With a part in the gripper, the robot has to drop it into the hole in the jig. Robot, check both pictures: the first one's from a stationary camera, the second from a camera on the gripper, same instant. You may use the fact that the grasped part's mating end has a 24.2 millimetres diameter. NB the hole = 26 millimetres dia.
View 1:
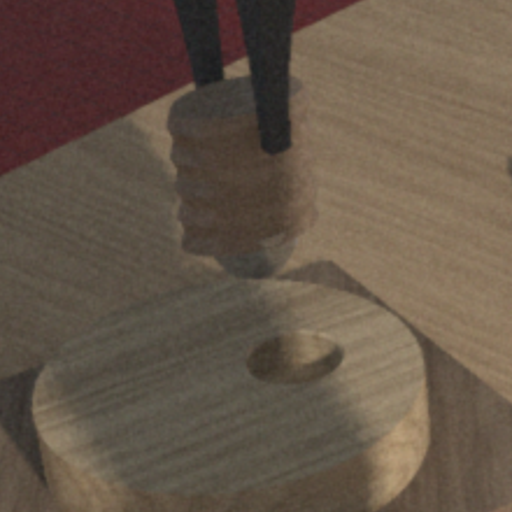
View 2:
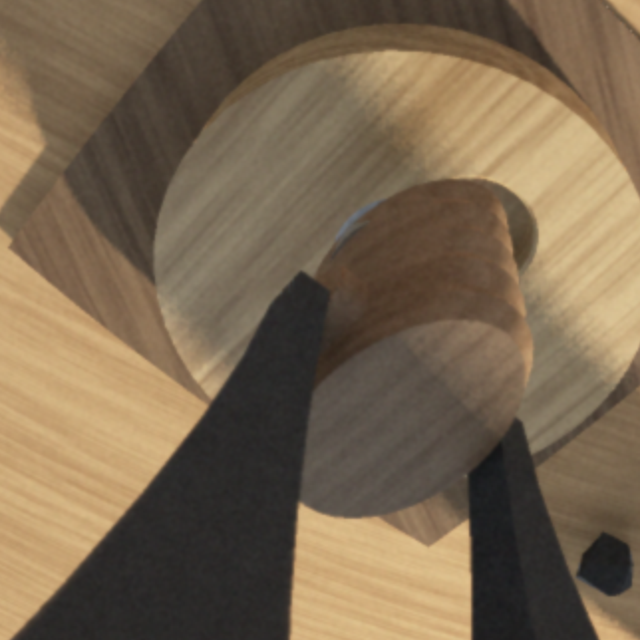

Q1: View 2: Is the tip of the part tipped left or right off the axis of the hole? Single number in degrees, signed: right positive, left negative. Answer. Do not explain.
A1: -0.8
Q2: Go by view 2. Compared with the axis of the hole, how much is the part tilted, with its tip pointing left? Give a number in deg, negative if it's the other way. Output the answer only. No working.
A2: +0.8
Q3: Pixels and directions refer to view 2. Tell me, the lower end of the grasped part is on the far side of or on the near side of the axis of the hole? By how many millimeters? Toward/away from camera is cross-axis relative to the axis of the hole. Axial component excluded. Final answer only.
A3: near side, 10 mm
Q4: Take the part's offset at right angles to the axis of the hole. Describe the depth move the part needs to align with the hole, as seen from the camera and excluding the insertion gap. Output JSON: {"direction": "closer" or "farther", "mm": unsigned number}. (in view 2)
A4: {"direction": "farther", "mm": 10}
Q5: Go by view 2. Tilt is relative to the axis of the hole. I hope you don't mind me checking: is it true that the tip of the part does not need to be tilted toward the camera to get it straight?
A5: No
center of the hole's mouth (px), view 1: [294, 356]
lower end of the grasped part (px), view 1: [255, 264]
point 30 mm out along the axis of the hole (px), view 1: [282, 262]
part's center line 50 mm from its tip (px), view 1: [237, 96]
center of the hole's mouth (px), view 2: [469, 238]
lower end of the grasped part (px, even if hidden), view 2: [405, 246]
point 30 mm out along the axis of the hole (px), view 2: [475, 321]
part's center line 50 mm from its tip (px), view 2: [399, 427]
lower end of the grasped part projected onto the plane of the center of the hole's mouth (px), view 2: [409, 192]
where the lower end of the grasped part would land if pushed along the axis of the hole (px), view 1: [264, 333]
